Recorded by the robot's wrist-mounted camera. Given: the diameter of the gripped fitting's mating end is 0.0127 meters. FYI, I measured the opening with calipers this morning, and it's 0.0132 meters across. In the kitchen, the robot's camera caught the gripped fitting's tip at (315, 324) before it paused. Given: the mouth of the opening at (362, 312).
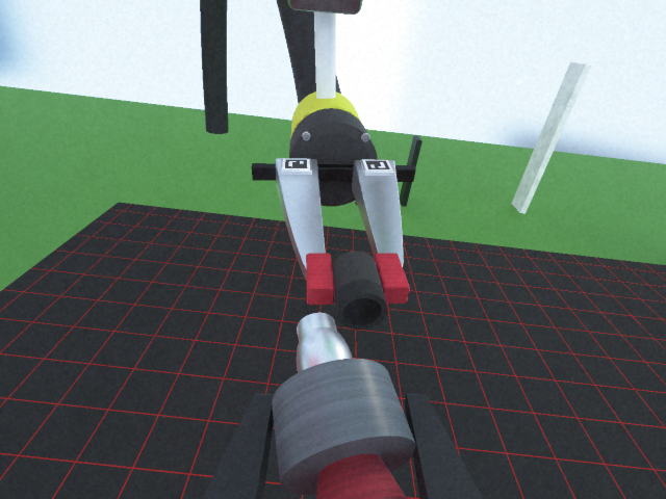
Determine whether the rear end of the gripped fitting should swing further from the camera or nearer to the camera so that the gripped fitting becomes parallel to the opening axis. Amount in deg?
nearer, 6 degrees
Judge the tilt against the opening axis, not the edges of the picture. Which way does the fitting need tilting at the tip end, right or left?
Right
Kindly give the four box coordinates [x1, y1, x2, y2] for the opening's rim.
[343, 298, 381, 325]
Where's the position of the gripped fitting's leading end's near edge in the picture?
(313, 313)
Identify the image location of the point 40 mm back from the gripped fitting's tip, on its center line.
(346, 454)
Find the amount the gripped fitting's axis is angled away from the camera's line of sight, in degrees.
54 degrees
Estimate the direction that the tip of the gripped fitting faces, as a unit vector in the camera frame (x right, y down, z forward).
[-0.21, -0.65, 0.73]
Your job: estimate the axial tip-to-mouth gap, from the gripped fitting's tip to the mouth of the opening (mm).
4 mm
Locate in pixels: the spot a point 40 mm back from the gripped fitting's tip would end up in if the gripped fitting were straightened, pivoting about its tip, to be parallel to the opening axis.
(321, 452)
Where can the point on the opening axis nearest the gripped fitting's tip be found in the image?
(363, 320)
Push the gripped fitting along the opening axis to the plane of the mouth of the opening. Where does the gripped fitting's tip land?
(314, 316)
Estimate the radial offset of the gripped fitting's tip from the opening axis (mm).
16 mm
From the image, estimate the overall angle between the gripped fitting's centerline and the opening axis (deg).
10 degrees
